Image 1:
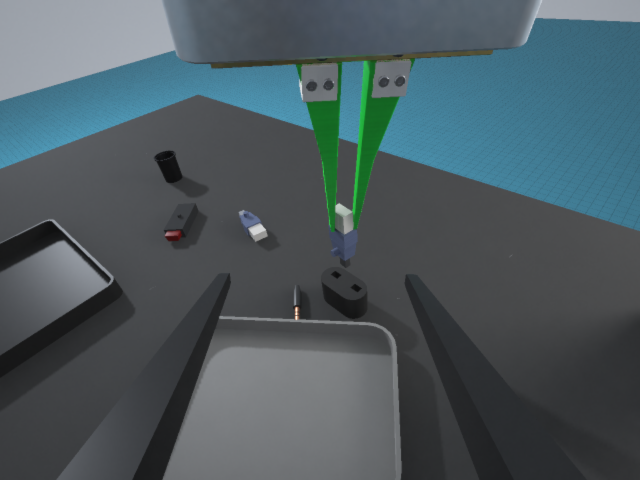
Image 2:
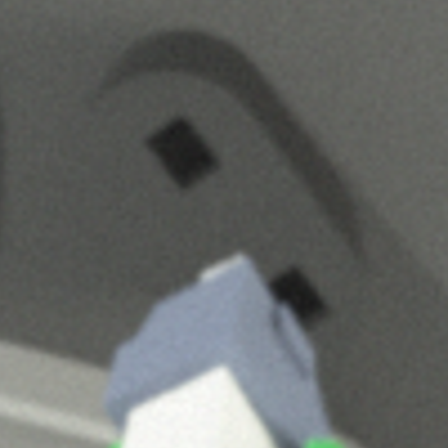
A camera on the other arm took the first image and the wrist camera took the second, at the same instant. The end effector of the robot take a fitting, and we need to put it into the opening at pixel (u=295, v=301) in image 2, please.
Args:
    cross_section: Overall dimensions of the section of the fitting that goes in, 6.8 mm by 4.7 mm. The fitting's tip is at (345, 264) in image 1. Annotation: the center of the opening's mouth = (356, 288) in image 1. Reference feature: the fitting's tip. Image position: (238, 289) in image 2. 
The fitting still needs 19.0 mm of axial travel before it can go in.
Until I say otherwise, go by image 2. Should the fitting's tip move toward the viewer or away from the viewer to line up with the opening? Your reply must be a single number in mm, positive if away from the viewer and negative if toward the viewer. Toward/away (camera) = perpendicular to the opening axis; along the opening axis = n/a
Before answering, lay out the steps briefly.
Image 2: tip at (238, 289), opening at (295, 301)
Image 1: tip at (345, 264), opening at (356, 288)
Let g be the gap along the axis, d the offset away from image 2's camera, and s the offset to the right in image 2
s ≈ -6.3 mm
In image 2 it looks -1.3 mm out along the axis: 0.37 g + 0.93 d + 0.04 s = -1.3
In image 1 it looks 18.3 mm out along the axis: 0.66 g - 0.74 d + 0.11 s = 18.3
Solving: g = 19.0 mm, d = -8.7 mm
So: 8.7
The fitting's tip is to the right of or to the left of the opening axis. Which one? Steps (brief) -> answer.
Tip at (238, 289), opening at (295, 301)
Gap along the axis ≈ 19.0 mm
Pushed straight in, it lands at (244, 229)
Its miss has a component of 54.0 px to the left
Scale that way ≈ 8.58 px/mm
Offset = 54.0 / 8.58 = 6.3 mm
So: left
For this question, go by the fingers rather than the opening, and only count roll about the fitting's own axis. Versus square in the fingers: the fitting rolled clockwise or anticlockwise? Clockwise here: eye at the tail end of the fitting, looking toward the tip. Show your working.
Across its tip, its midline runs from (219, 299) to (258, 279)
Square in the fingers, that would run from (216, 288) to (261, 290)
So it's rolled about 31° anticlockwise
So: anticlockwise
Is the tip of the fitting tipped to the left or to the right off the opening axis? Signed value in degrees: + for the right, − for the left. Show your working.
Tip at (238, 289)
30 mm back along its center line: (225, 418)
If it were straight, that would be at (225, 418)
The difference has a component of 0.0 px to the left
At about 11.75 px/mm, that's 0.0 / 11.75 = 0.0 mm
Its tail end leans asin(0.0 / 30) = 0° that way
So: 0
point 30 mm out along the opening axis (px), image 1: (354, 261)
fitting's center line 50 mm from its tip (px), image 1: (341, 213)
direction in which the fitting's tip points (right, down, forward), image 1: [0.10, 0.75, 0.65]
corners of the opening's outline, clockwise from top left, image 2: (257, 289), (296, 263), (333, 314), (294, 339)
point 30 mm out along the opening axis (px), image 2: (294, 415)
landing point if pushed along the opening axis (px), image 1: (346, 281)
